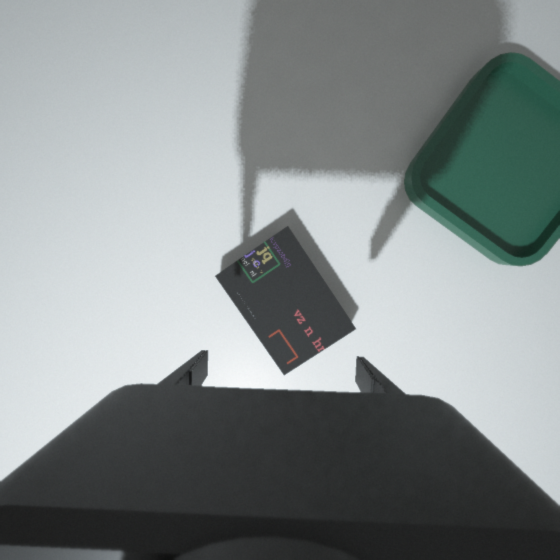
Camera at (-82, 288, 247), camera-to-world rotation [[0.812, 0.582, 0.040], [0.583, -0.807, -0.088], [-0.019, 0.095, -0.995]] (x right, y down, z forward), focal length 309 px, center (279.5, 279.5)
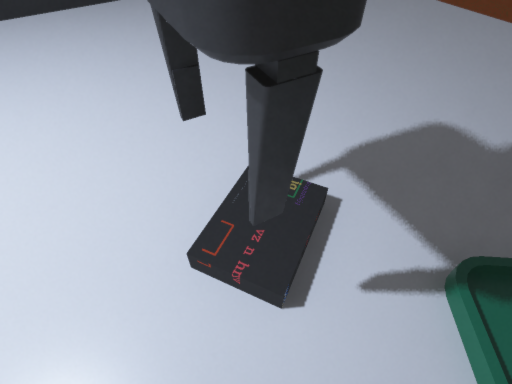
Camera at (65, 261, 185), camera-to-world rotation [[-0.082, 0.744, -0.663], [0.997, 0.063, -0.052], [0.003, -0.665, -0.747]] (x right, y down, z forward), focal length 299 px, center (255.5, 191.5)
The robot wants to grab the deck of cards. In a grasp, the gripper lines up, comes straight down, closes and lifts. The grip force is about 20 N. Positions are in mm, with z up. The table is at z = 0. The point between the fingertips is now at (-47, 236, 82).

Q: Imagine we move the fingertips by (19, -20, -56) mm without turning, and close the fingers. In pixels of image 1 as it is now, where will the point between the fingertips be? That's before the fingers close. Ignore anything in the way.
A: (287, 373)

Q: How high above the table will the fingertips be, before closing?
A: 26 mm

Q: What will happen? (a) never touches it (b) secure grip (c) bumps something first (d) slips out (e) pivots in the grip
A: a
